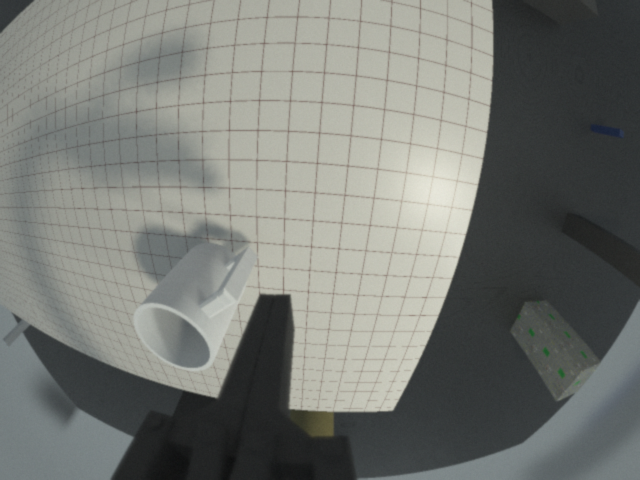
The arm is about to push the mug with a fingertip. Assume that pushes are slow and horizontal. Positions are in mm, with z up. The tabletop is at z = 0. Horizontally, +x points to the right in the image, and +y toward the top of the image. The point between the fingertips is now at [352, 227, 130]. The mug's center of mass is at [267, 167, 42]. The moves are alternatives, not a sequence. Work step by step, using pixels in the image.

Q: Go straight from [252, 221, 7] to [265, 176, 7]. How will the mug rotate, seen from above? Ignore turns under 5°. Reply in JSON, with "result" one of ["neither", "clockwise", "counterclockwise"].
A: Center of mass: [202, 295]
Path: [192, 221] to [212, 266]
The line of the push goes through the center of mass.
That leaves almost no lever to turn it.
Answer: {"result": "neither"}

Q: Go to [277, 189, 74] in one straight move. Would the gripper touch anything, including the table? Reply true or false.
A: Path of the gripper's tip: [277, 313] to [191, 296]
Height above the table: 130 mm to 74 mm
After 82 mm, a finger hits the mug at [190, 319].
Answer: true
